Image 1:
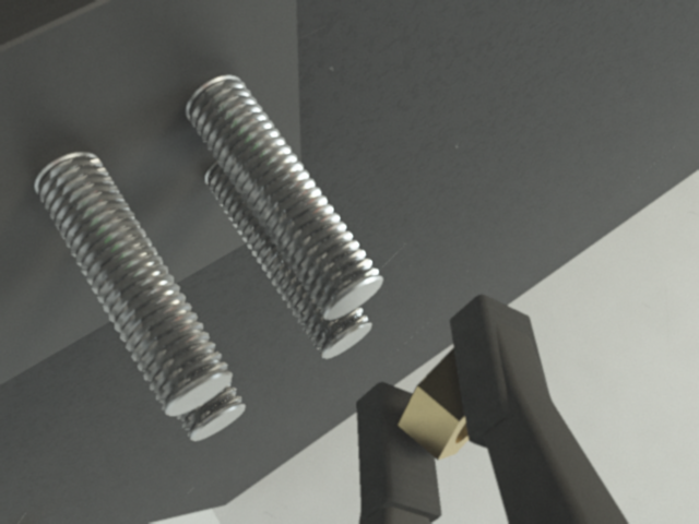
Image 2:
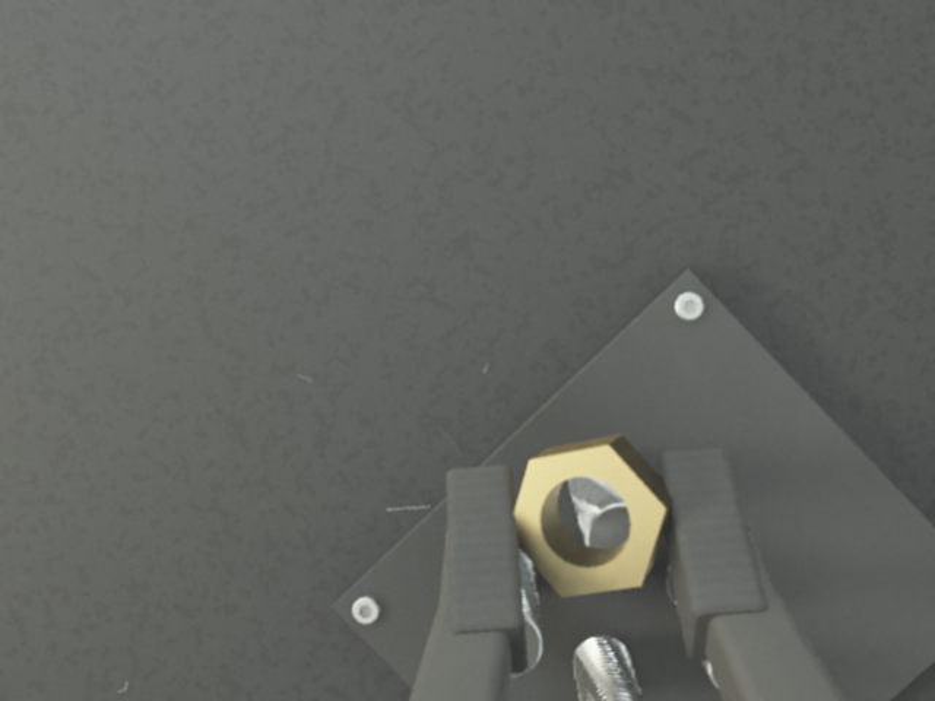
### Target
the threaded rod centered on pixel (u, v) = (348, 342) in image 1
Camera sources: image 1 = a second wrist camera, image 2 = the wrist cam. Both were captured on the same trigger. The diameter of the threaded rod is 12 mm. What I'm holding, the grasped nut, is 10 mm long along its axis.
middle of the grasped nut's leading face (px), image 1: [435, 383]
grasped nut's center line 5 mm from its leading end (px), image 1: [455, 400]
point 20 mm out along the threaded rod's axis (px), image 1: [407, 429]
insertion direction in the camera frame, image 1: [-0.55, -0.78, 0.28]
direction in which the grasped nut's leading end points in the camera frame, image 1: [-0.71, -0.57, 0.41]
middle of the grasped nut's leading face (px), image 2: [599, 505]
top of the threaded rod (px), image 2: [622, 539]
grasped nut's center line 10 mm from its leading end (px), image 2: [585, 521]
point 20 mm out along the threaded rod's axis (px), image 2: [638, 577]
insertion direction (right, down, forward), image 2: [0.03, -0.09, 1.00]
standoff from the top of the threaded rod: 15.7 mm
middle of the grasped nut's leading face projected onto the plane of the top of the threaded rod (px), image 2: [590, 482]
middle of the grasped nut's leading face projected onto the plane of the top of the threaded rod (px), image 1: [389, 318]
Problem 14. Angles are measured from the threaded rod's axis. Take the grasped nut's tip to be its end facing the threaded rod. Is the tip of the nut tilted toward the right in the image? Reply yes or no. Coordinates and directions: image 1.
no
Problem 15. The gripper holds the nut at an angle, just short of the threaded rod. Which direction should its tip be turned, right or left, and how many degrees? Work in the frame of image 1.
Right, 14 degrees
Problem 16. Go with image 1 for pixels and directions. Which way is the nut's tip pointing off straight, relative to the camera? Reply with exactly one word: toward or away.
away
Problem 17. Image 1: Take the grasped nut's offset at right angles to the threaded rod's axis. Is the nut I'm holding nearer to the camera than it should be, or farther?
It's farther than it should be.
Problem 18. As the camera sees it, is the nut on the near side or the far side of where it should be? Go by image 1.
the far side
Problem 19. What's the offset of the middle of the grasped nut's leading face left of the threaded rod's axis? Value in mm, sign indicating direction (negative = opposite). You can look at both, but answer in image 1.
-9.4
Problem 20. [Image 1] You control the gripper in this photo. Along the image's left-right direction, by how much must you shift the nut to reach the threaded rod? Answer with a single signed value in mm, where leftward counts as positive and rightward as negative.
+9.4 mm
